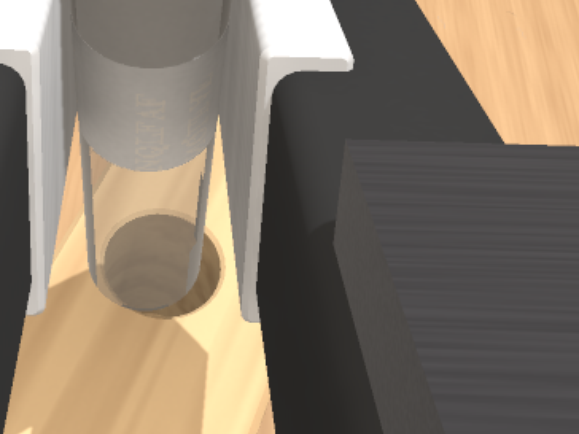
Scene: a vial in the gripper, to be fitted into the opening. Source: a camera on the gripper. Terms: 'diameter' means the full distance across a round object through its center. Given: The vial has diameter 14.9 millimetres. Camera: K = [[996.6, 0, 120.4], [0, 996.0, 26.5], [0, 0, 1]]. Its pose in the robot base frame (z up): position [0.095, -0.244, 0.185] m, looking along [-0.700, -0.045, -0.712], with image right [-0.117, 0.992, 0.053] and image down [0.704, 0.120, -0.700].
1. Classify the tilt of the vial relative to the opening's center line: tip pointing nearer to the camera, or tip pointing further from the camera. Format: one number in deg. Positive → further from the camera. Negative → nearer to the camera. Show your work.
If it were straight, the vial would be seen about 32° from end-on
It's seen about 27° from end-on
Its back end leans 32 - 27 = 5° nearer to the camera, so its tip points further from the camera
Final answer: 5
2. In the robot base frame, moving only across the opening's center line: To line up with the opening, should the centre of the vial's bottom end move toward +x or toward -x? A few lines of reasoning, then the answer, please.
Move to the right ≈ 2.6 mm, along [0.03, 1.00, 0.00]
Move further from the camera ≈ 6.7 mm, along [-1.00, 0.03, 0.00]
x: 2.6 × 0.03 + 6.7 × -1.0 = -6.6 mm
Final answer: -x
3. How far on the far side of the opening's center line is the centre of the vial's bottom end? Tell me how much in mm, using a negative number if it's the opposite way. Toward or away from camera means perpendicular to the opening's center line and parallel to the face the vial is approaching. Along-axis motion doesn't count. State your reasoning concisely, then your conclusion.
Tip at (144, 261), opening at (162, 261)
Gap along the axis ≈ 10.1 mm
Pushed straight in, it lands at (138, 299)
Its miss has a component of 41.7 px nearer to the camera
Scale that way ≈ 6.23 px/mm
Offset = 41.7 / 6.23 = 6.7 mm
Final answer: -6.7
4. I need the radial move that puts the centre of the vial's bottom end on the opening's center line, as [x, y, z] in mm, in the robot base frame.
[-6.6, 2.8, 0.0]
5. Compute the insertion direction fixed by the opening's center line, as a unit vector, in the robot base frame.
[0.00, 0.00, -1.00]
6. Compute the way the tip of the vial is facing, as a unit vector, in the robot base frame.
[-0.08, 0.05, -1.00]
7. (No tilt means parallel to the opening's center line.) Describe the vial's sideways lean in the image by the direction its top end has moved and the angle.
Left, 3°
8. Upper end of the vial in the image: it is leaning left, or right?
left
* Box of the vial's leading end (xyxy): [93, 216, 194, 308]
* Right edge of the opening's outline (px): (221, 270)
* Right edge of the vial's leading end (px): (194, 268)
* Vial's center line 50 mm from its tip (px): (150, 13)
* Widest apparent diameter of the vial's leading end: 101 px
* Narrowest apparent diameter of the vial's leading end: 91 px
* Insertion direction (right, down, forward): [-0.05, 0.70, 0.71]
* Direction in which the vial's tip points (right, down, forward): [0.01, 0.65, 0.76]
